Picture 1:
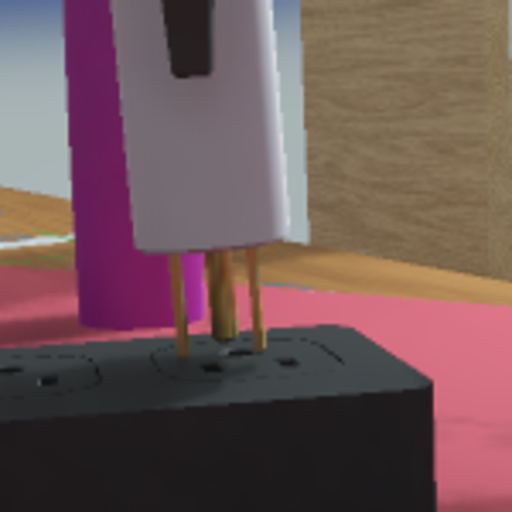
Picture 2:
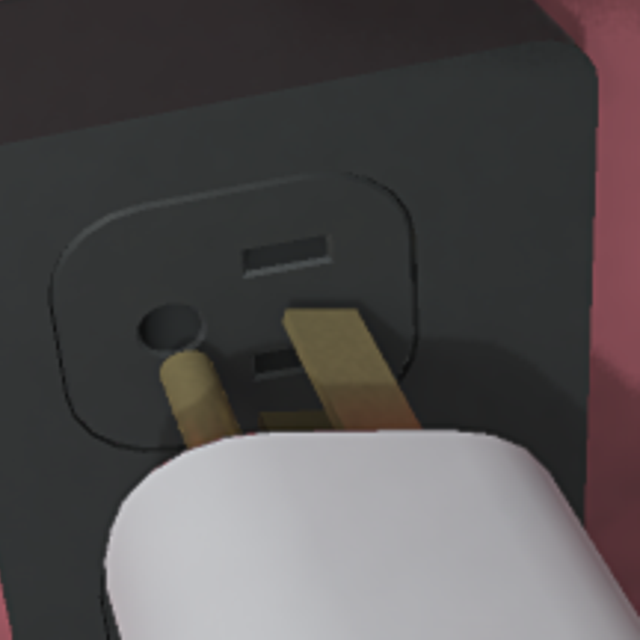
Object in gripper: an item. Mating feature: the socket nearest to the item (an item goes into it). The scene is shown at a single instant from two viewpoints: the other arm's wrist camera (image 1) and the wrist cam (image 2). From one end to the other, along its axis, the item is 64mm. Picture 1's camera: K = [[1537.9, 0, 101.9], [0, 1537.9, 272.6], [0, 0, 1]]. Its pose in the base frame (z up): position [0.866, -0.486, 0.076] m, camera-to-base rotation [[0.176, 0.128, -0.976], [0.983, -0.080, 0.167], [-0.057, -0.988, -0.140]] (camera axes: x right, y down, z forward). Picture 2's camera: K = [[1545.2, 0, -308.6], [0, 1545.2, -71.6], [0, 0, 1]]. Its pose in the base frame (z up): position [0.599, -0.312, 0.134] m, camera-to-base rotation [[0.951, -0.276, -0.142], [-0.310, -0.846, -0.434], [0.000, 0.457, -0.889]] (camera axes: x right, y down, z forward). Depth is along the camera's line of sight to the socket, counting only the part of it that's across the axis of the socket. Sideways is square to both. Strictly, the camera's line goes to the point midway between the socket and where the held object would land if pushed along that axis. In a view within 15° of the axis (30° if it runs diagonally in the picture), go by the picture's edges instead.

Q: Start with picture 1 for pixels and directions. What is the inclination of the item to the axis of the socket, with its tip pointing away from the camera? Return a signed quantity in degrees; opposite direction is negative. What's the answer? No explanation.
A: +1
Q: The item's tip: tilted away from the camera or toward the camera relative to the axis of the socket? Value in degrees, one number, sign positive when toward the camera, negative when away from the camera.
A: -1
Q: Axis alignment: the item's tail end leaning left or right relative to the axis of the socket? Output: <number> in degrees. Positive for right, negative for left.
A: -2
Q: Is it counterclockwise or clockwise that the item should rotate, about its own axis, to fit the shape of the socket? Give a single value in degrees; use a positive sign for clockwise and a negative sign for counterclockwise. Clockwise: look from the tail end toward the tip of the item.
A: -14
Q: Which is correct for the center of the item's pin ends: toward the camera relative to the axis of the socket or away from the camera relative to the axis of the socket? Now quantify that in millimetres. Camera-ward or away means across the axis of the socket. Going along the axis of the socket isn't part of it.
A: Toward, 1 mm
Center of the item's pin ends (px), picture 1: (223, 346)
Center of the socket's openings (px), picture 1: (243, 358)
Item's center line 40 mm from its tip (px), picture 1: (202, 110)
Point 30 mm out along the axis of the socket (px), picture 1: (235, 183)
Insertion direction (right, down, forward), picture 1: [0.06, 0.99, 0.14]
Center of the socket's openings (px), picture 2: (235, 319)
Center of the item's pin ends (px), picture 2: (248, 365)
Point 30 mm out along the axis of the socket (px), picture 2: (360, 592)
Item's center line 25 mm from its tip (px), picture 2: (354, 602)
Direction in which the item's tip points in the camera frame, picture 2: [-0.02, -0.49, 0.87]
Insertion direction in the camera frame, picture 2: [0.00, -0.46, 0.89]
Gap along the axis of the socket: 2 mm
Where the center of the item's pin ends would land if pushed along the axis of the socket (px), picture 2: (239, 346)
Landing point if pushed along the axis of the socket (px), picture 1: (224, 360)
